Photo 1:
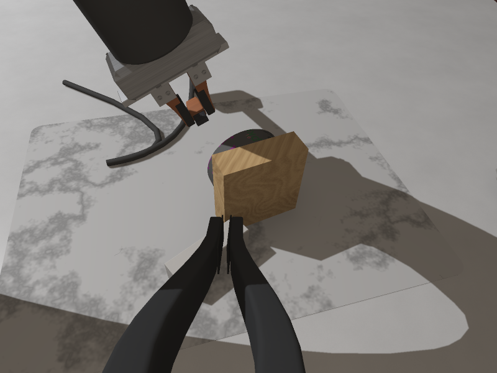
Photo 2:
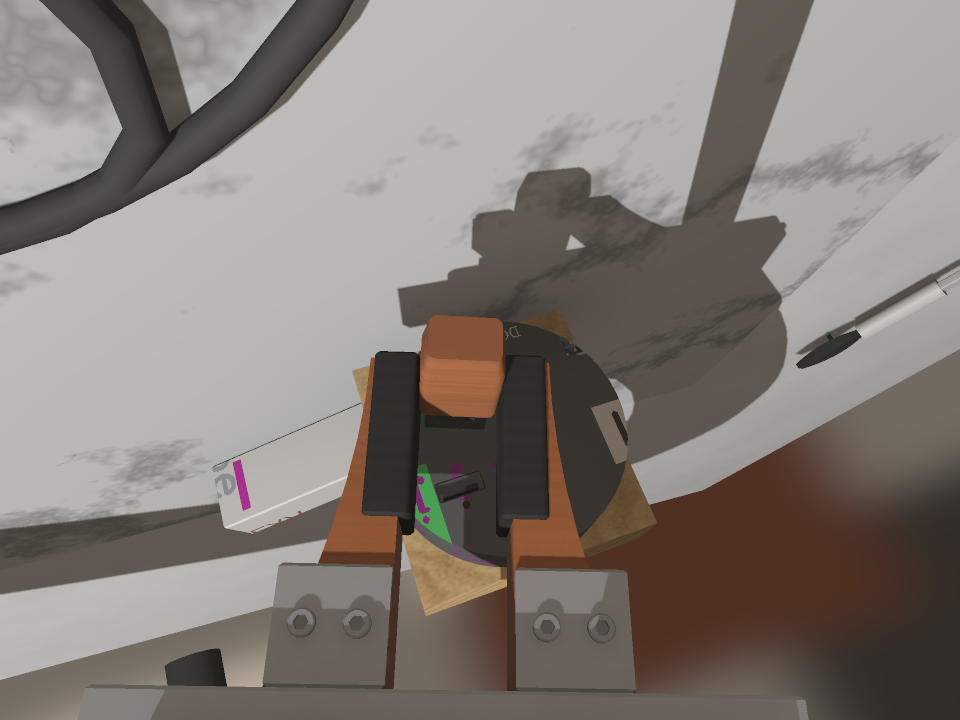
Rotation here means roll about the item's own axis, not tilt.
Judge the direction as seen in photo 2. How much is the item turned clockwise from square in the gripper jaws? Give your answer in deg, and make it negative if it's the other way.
0
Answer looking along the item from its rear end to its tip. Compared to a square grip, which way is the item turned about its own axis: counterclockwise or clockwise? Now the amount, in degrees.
0 deg
